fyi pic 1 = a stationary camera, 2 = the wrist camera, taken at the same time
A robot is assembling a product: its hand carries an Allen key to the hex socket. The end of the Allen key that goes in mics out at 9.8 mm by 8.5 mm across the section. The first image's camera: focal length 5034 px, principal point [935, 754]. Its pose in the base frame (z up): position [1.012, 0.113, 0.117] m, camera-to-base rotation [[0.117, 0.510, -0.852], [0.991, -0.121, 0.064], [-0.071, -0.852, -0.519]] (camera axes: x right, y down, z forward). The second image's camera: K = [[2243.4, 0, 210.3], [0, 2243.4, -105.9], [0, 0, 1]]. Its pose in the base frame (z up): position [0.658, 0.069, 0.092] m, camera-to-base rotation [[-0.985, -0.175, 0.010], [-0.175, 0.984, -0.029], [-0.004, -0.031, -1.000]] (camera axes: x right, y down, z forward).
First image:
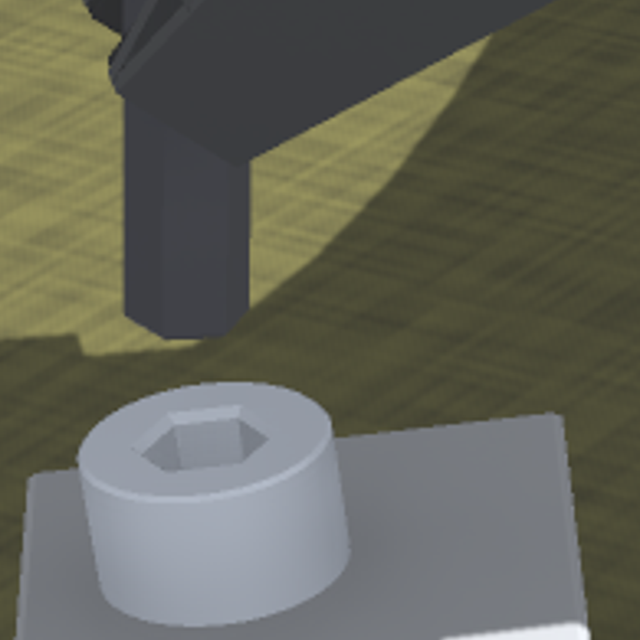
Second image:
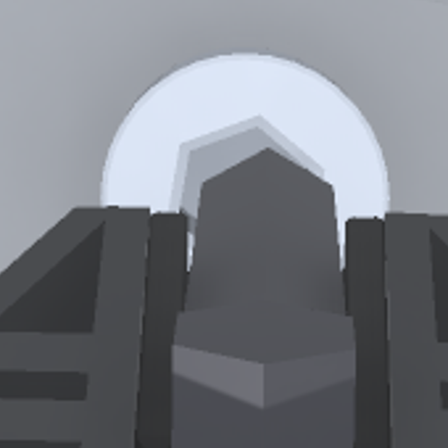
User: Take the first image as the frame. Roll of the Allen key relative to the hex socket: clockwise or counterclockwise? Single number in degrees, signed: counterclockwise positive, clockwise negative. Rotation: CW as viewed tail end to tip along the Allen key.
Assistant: 9
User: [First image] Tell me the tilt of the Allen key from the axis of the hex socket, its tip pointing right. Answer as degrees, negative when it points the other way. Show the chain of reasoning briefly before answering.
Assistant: Tip at [186, 318]
10 mm back along its center line: [187, 202]
If it were straight, that would be at [167, 203]
The difference has a component of 19.7 px right
At about 13.08 px/mm, that's 19.7 / 13.08 = 1.5 mm
Its tail end leans asin(1.5 / 10) = 9° that way, so its tip points left
So: -9
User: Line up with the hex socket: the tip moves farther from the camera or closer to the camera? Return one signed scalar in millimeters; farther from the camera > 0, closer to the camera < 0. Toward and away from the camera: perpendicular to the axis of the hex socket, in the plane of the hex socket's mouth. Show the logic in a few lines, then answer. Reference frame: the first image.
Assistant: Tip at [186, 318], hex socket at [204, 438]
Gap along the axis ≈ 9.9 mm
Pushed straight in, it lands at [204, 430]
Its miss has a component of 7.6 px farther from the camera
Scale that way ≈ 5.68 px/mm
Offset = 7.6 / 5.68 = 1.3 mm
So: -1.3
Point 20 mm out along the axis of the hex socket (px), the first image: [166, 209]
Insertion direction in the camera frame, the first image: [0.07, 0.85, 0.52]
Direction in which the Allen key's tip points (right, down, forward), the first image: [-0.08, 0.86, 0.50]
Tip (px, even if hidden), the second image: [266, 219]
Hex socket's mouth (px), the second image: [245, 198]
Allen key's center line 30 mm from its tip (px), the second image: [264, 371]
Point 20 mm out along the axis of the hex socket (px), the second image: [248, 233]
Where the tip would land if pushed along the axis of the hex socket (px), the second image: [263, 202]
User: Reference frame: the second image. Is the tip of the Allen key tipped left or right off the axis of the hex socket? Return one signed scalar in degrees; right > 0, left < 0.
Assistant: 1
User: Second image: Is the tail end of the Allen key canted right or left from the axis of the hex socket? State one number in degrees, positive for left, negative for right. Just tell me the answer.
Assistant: 1
